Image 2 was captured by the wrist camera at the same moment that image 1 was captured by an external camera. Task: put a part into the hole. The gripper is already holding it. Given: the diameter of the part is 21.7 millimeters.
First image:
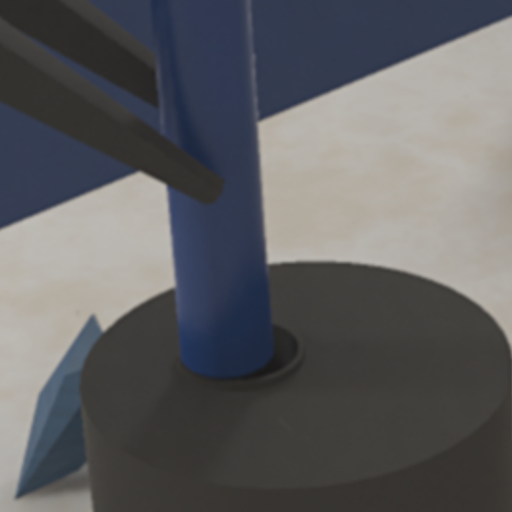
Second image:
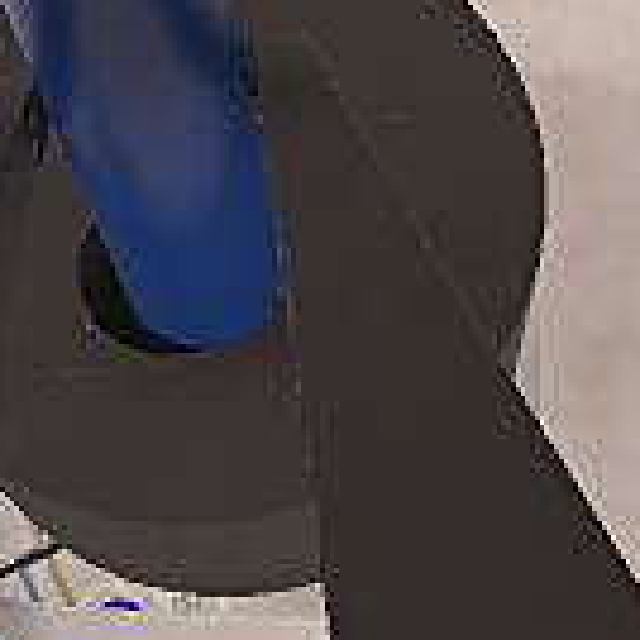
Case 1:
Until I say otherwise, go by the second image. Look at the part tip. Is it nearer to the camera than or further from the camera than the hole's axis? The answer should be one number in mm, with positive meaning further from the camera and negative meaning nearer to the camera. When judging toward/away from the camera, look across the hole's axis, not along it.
-3.3
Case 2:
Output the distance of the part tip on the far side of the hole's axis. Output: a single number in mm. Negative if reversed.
-3.3
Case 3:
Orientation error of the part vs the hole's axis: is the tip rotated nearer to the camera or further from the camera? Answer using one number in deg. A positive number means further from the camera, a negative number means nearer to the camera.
0.0
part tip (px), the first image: (227, 358)
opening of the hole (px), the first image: (240, 350)
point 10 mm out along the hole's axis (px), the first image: (238, 313)
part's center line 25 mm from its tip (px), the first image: (220, 264)
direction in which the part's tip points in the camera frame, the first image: [0.04, 0.87, 0.49]
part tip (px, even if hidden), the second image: (204, 277)
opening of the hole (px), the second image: (174, 264)
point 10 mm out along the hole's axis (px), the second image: (164, 235)
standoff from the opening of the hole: 0.1 mm
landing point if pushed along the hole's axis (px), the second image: (204, 277)
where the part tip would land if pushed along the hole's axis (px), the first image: (227, 358)
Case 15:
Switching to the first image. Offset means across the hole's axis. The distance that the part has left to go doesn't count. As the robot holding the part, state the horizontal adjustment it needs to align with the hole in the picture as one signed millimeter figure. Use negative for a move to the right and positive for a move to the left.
-3.2 mm
